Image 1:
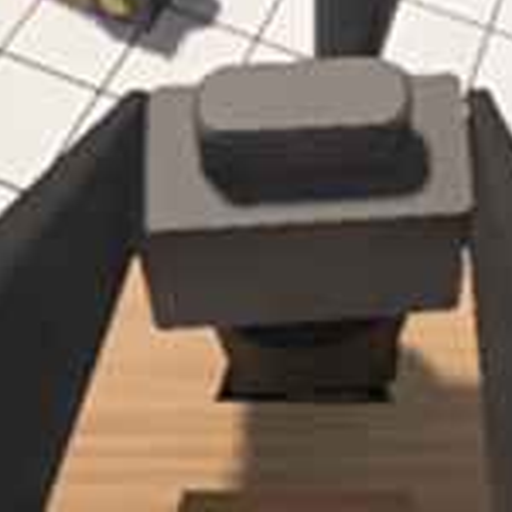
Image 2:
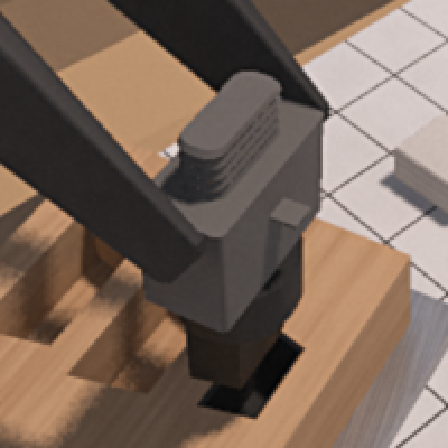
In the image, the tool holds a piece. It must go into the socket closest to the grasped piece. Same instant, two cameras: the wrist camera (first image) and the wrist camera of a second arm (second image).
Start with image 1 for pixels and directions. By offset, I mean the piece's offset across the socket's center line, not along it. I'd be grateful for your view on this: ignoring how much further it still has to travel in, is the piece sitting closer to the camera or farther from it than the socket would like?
closer
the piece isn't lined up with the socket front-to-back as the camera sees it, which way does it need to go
back, away from the camera
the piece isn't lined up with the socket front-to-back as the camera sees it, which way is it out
forward, toward the camera
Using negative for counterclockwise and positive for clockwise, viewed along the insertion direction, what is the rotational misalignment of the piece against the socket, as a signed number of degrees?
-3°
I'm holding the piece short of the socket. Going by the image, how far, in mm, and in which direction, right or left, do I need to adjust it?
1.1 mm, left
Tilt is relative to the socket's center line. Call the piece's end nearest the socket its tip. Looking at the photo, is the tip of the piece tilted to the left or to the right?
To the right.
